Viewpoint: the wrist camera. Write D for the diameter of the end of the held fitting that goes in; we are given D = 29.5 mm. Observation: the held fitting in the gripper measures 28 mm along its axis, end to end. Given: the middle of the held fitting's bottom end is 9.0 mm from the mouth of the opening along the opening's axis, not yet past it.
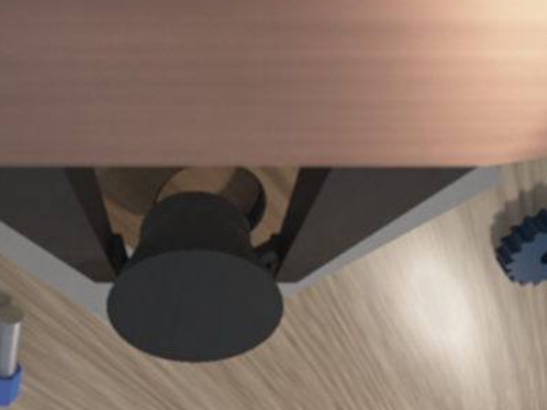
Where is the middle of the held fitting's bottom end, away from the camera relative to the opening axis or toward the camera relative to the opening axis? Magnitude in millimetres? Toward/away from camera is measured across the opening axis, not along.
0.8 mm toward
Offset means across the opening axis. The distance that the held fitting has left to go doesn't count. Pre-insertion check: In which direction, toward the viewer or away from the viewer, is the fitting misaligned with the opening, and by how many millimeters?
Toward the viewer, 0.8 mm
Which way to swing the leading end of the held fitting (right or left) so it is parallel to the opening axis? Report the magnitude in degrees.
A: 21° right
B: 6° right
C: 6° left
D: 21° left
C
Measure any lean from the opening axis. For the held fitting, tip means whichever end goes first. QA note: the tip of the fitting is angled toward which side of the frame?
Right
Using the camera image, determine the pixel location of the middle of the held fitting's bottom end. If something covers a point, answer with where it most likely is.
(194, 232)
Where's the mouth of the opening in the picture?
(210, 209)
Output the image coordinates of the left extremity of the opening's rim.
(157, 218)
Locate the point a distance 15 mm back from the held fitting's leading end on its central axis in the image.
(195, 273)
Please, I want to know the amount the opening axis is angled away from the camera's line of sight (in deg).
41
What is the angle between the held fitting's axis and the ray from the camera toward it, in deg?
43
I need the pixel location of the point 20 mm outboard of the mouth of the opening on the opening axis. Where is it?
(219, 259)
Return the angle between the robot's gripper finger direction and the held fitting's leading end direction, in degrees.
66
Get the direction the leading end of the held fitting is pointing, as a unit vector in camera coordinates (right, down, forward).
[0.00, -0.77, 0.64]
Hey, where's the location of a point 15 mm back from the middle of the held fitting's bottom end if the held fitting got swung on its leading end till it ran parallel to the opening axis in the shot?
(201, 272)
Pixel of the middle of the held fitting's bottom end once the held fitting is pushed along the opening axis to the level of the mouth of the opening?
(191, 210)
